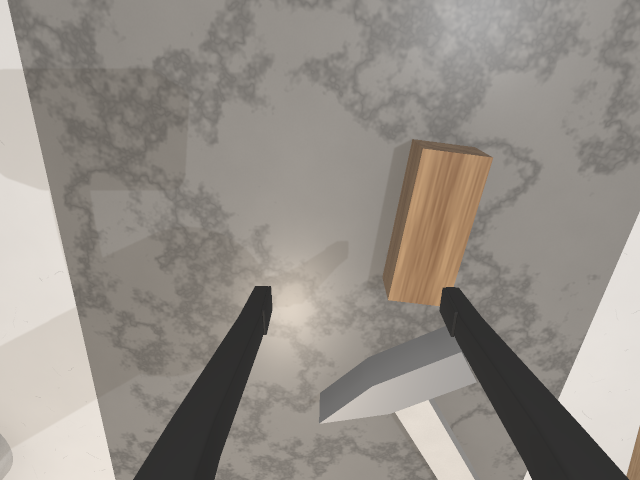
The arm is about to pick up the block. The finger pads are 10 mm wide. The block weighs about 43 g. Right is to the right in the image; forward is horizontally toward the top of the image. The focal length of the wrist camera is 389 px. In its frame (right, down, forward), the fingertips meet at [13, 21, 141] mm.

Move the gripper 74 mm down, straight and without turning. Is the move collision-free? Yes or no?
No

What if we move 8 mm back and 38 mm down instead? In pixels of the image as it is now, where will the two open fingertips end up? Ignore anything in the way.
[283, 268] and [416, 269]

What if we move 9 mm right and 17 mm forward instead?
[294, 256] and [472, 257]
